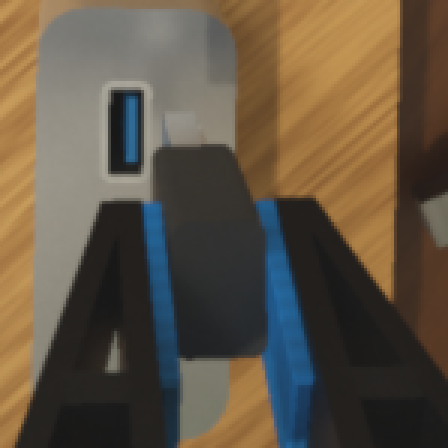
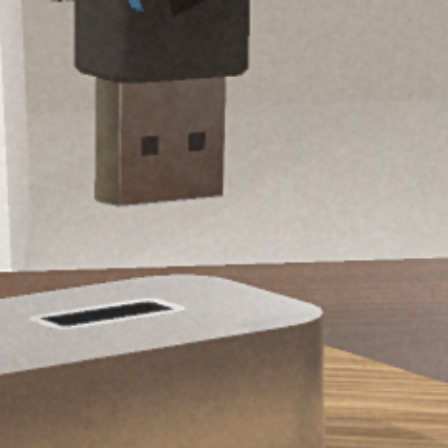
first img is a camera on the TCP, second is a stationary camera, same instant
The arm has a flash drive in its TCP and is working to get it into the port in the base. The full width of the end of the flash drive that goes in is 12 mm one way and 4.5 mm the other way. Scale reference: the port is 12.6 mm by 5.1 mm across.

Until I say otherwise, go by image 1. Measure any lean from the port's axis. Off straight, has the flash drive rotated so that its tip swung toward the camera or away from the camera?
Away from the camera

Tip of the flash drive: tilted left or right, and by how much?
Left by 2°

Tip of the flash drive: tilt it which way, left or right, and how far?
2° to the right

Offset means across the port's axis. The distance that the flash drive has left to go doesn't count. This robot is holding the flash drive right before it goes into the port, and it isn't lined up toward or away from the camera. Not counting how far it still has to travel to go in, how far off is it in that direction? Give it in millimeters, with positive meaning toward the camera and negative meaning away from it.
+1 mm

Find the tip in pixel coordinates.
(179, 157)

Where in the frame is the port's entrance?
(126, 132)

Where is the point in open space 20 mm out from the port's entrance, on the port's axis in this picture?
(136, 208)

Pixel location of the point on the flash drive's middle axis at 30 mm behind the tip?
(219, 289)

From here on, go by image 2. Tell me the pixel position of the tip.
(159, 199)

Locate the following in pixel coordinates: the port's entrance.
(107, 314)

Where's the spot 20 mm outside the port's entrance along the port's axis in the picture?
(99, 110)

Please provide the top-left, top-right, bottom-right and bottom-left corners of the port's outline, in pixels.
(38, 318), (149, 300), (176, 309), (63, 327)

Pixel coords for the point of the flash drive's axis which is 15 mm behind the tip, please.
(161, 41)

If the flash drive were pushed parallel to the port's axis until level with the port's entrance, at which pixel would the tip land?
(163, 321)

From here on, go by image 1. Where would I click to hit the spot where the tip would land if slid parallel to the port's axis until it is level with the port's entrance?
(170, 115)

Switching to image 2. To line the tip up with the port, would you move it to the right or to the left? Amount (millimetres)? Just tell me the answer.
left, 5 mm

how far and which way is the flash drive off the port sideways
5 mm right
